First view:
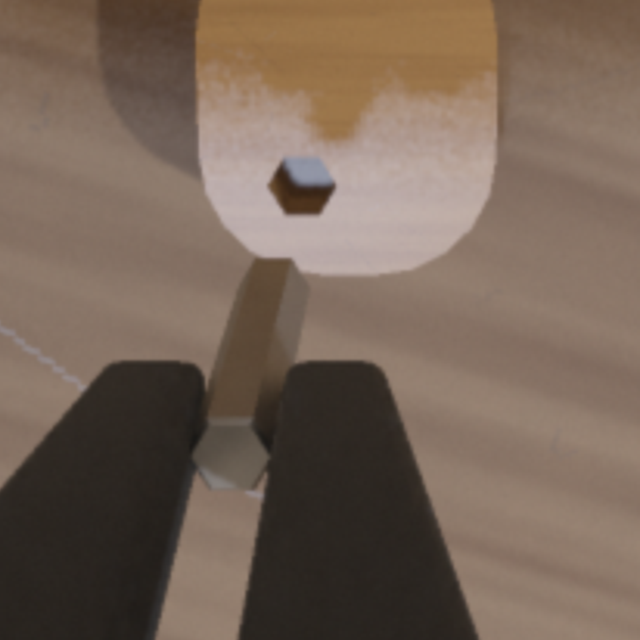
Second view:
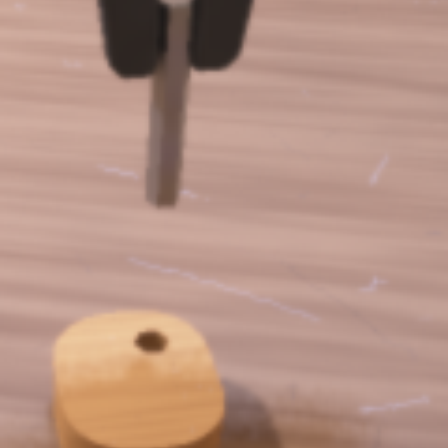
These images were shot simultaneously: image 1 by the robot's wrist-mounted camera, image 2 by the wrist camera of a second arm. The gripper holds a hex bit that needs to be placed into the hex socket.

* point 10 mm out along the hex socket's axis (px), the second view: [154, 296]
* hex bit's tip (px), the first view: [274, 286]
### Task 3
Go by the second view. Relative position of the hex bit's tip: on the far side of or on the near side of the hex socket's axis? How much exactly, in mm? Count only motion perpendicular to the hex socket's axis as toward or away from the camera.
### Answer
0.0 mm
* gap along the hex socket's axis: 29.0 mm
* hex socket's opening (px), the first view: [302, 186]
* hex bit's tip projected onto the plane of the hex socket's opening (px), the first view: [302, 186]
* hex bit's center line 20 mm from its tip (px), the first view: [249, 382]
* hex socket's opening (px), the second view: [151, 341]
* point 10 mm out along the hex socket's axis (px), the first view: [293, 216]
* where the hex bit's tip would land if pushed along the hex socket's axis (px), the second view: [151, 341]
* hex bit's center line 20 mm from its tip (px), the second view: [170, 80]
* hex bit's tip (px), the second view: [162, 200]
